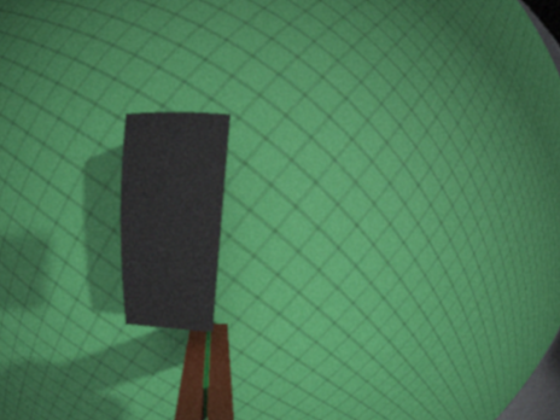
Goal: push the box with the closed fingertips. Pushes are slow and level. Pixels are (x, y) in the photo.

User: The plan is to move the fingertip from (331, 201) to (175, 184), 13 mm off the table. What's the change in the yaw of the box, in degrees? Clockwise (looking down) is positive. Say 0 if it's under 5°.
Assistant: -28

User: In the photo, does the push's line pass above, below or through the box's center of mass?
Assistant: Above it

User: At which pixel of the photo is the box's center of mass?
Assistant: (177, 219)

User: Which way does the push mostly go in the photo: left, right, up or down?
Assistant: left
